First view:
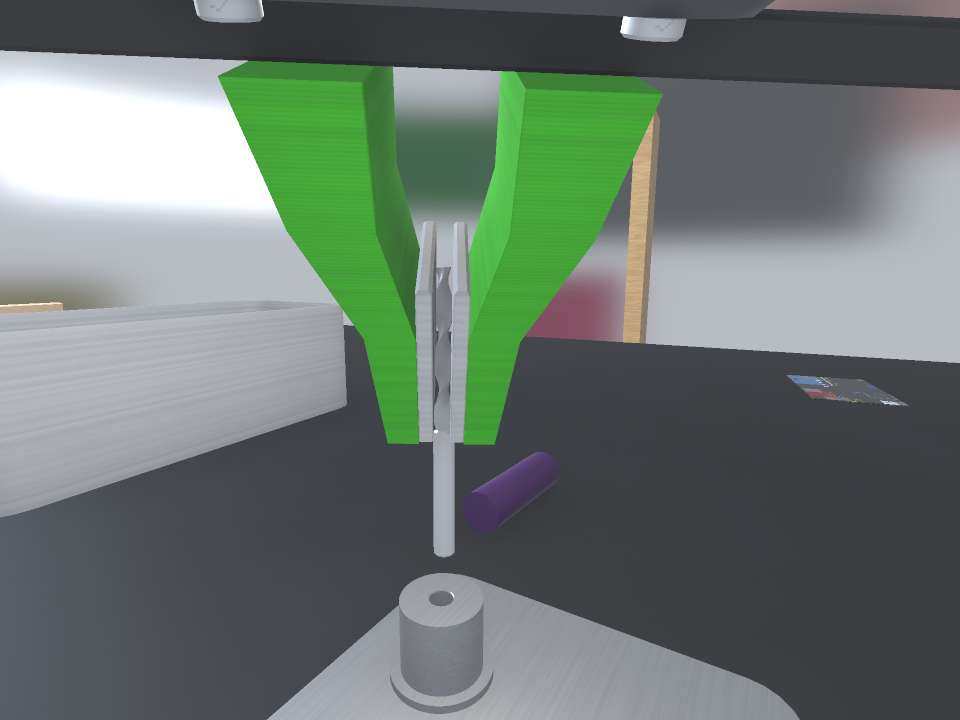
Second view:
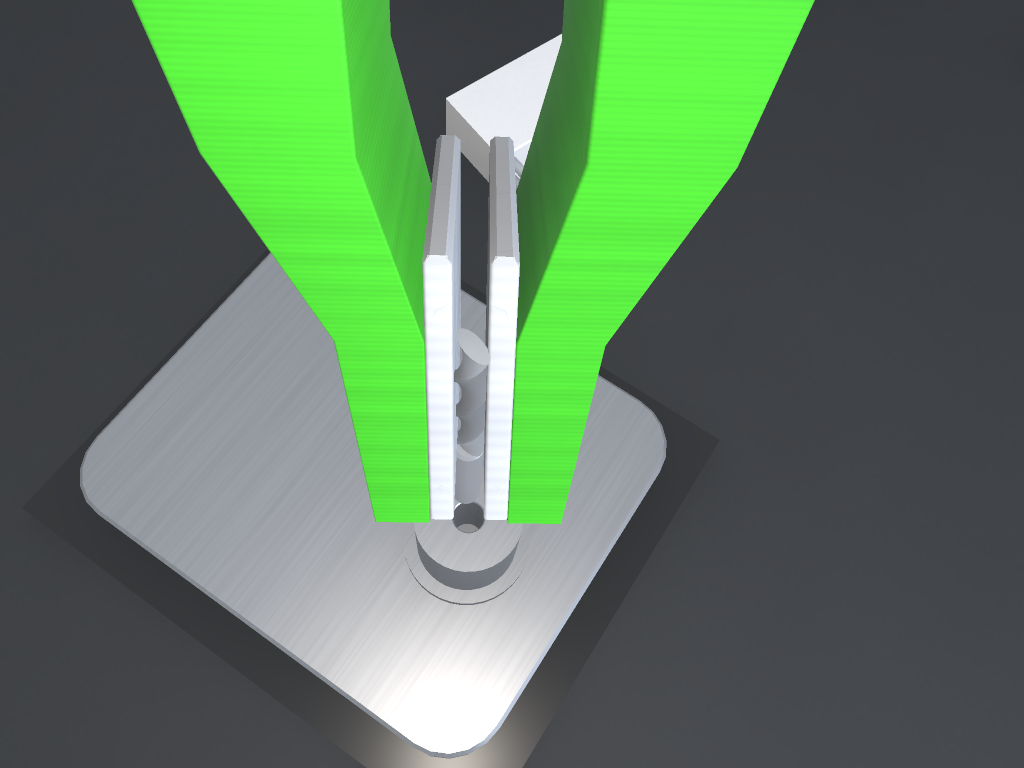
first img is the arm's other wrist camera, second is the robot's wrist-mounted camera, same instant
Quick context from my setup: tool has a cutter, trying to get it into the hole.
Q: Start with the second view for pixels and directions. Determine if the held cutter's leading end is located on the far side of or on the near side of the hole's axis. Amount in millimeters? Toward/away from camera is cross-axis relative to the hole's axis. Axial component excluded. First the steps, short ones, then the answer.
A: The second view: bottom at x=465, y=490, hole at x=468, y=516
The first view: bottom at x=444, y=553, hole at x=441, y=597
Let g be the gap along the axis, d the offset away from the second view's camera, and s the offset to the right in the second view
s ≈ -0.6 mm
In the second view it looks 3.4 mm out along the axis: 0.26 g + 0.97 d + 0.01 s = 3.4
In the first view it looks 7.2 mm out along the axis: 0.82 g - 0.58 d + 0.03 s = 7.2
Solving: g = 9.5 mm, d = 1.0 mm
Answer: Far side, 1.0 mm

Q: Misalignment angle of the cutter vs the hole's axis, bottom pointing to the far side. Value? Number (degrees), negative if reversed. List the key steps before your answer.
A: If it were straight, the cutter would be seen about 17° from end-on
It's seen about 13° from end-on
Its top leans 17 - 13 = 4° to the near side, so its bottom points to the far side
Answer: +4

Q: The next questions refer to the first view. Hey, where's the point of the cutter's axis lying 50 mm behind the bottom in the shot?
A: x=443, y=269

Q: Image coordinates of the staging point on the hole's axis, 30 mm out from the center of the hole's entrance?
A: x=440, y=441

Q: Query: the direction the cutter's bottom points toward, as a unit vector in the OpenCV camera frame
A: [0.00, 0.99, 0.11]

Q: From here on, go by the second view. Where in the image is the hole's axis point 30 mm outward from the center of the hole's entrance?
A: x=473, y=445

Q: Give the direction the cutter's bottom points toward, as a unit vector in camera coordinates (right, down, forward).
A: [-0.06, 0.34, 0.94]

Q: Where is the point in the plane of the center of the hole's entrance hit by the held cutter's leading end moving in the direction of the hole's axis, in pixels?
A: x=464, y=509

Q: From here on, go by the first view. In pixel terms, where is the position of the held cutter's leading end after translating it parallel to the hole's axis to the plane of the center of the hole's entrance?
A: x=444, y=601

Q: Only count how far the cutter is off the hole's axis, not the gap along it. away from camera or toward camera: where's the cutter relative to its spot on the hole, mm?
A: toward camera, 1.0 mm

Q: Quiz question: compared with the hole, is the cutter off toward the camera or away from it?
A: Toward it
